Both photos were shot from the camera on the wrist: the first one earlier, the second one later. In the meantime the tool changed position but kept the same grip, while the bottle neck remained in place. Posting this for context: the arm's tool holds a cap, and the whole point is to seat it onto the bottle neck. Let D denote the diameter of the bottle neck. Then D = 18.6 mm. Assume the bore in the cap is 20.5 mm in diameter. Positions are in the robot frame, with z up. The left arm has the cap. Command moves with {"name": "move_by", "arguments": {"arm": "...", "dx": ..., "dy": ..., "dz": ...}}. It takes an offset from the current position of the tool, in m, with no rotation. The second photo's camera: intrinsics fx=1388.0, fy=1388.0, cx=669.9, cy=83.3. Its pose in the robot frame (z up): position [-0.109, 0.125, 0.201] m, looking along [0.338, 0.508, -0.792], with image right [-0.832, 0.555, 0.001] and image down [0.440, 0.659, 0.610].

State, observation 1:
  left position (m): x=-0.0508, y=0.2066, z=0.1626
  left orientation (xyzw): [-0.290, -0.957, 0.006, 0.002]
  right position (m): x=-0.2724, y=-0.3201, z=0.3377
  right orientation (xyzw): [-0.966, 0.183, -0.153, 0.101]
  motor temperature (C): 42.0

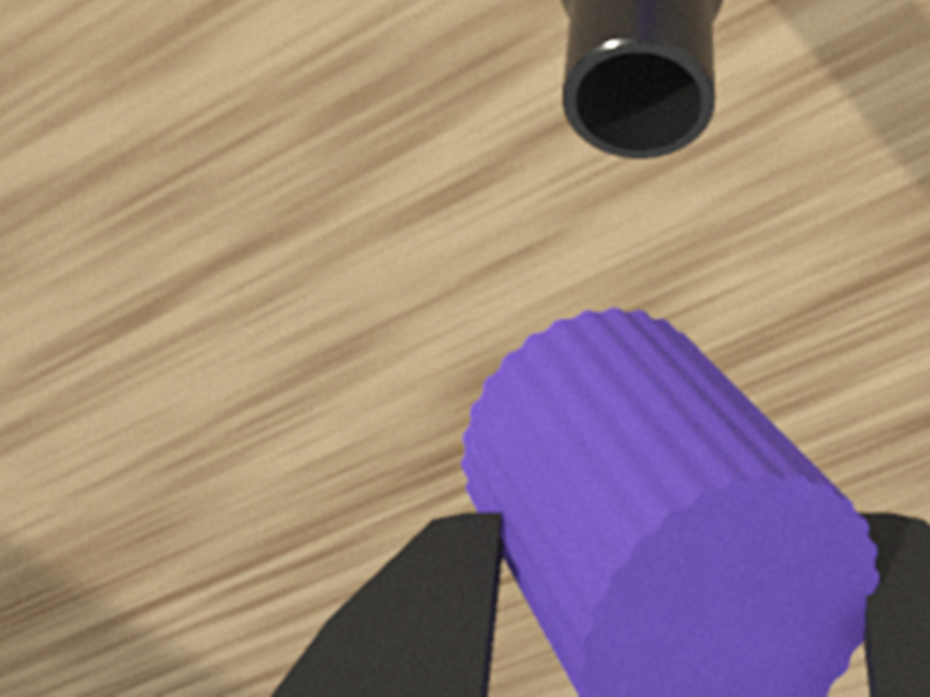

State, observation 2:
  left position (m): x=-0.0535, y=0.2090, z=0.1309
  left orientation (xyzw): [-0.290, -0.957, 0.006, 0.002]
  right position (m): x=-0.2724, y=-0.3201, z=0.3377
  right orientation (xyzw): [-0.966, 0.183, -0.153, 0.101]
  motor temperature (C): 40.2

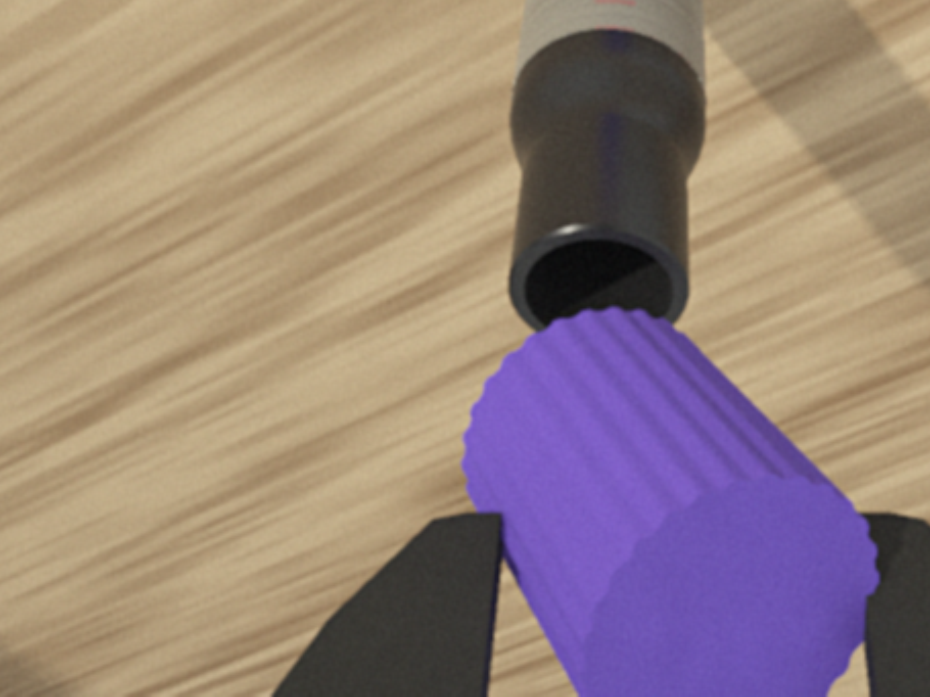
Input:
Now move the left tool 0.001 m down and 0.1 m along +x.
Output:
{"name": "move_by", "arguments": {"arm": "left", "dx": 0.1000, "dy": 0.0000, "dz": -0.0010}}
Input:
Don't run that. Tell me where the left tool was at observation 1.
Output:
x=-0.0508, y=0.2066, z=0.1626
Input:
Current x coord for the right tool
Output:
-0.2724 m
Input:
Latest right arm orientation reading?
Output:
[-0.966, 0.183, -0.153, 0.101]
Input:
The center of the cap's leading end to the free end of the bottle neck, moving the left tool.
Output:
{"name": "move_by", "arguments": {"arm": "left", "dx": -0.0014, "dy": -0.0018, "dz": -0.0156}}
